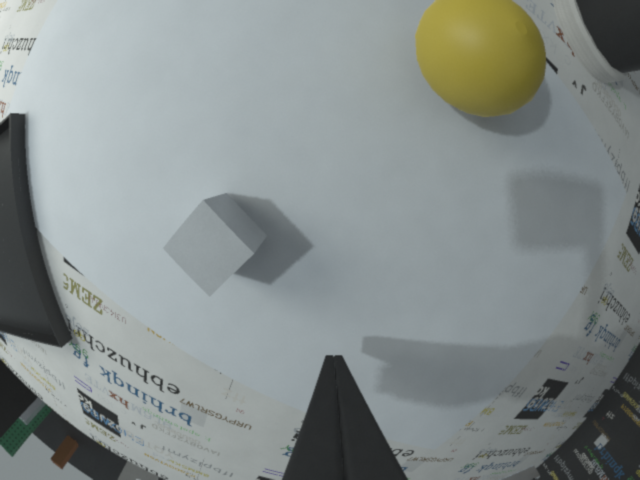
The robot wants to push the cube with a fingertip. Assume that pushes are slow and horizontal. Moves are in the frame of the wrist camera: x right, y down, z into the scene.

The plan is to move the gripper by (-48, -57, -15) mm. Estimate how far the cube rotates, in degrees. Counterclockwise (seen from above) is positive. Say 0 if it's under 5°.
21

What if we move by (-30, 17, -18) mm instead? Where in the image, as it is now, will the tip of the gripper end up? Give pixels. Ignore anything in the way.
(271, 406)

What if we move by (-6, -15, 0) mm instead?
(321, 336)
